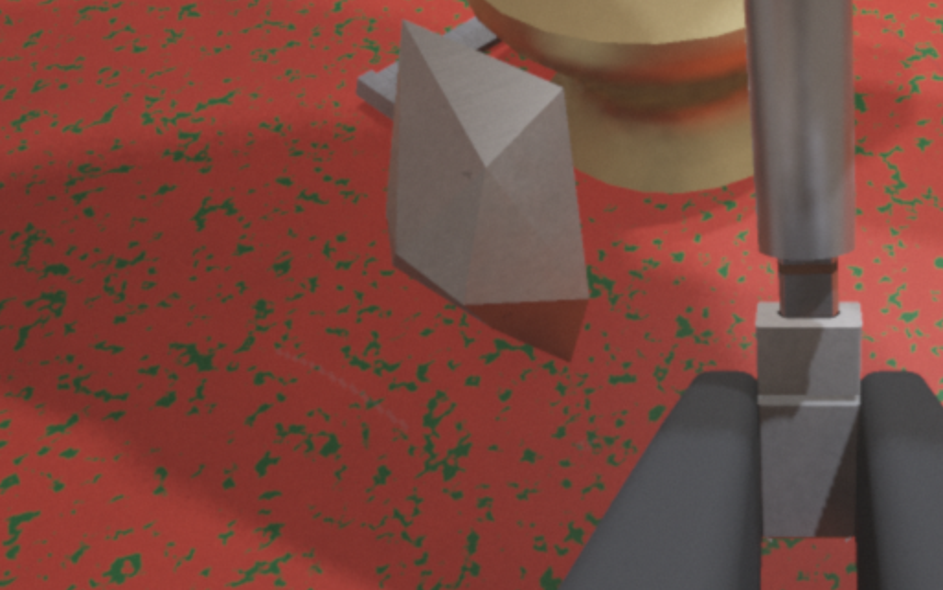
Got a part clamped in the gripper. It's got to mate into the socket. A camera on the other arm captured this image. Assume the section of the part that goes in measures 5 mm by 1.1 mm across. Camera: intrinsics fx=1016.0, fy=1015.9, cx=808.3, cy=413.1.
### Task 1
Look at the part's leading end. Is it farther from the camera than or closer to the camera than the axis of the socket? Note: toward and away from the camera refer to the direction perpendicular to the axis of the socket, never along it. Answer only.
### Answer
Closer

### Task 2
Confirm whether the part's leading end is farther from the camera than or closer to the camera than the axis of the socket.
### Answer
Closer

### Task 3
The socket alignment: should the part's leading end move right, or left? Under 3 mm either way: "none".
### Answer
none

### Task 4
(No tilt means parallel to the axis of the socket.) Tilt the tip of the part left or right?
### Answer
Left

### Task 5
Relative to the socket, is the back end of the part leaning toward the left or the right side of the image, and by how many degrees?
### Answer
Toward the left side, 2 degrees
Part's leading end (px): (809, 315)
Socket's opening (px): (808, 314)
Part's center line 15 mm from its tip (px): (802, 136)
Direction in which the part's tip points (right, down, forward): [0.03, 0.88, 0.47]
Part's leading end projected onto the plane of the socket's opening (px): (809, 343)
